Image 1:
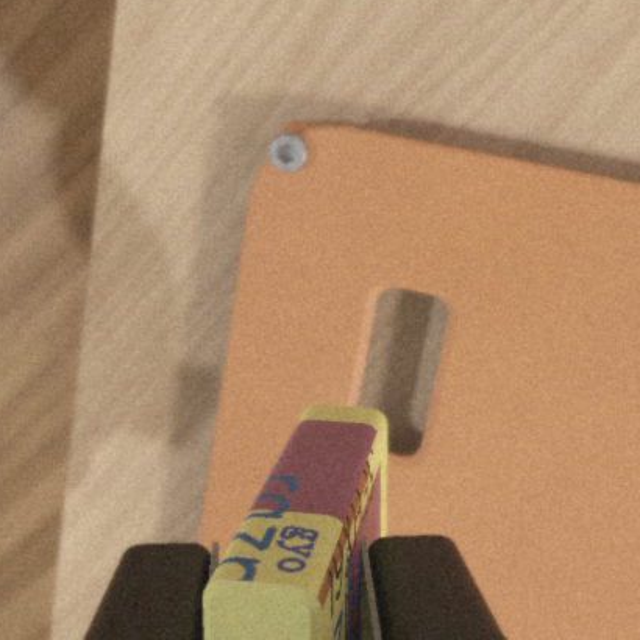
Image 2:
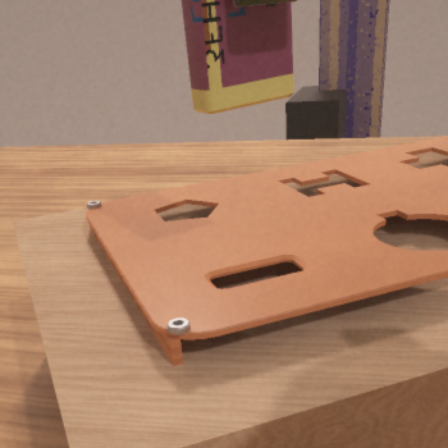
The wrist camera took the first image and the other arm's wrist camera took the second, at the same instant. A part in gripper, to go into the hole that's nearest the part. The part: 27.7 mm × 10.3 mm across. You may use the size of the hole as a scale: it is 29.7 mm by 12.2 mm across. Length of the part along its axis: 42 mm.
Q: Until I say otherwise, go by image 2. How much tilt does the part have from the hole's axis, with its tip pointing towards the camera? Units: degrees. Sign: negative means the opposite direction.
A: +0.2
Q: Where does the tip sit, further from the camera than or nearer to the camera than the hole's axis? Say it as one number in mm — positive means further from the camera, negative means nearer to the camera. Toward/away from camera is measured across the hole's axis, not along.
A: -0.4
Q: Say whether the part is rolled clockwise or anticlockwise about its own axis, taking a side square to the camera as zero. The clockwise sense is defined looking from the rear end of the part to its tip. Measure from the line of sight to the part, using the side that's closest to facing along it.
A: anticlockwise
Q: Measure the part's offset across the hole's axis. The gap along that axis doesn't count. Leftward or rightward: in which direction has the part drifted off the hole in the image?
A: Leftward
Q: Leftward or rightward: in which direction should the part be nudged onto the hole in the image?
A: Rightward
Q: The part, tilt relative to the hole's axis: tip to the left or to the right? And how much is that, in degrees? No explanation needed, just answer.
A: right, 1.1°
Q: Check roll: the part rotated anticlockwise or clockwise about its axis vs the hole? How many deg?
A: anticlockwise, 10.3°
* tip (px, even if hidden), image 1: [345, 509]
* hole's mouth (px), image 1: [398, 376]
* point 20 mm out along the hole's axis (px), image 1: [380, 423]
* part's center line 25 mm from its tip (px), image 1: [303, 622]
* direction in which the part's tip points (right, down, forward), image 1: [0.21, -0.24, 0.95]
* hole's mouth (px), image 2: [256, 270]
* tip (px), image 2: [244, 103]
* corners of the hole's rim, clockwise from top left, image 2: [206, 274], [289, 254], [307, 267], [219, 288]
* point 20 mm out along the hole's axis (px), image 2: [253, 209]
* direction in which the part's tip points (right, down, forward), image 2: [0.11, 0.84, 0.54]
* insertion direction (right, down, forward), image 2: [0.09, 0.83, 0.54]
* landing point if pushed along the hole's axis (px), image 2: [252, 271]
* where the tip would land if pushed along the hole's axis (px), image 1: [400, 369]
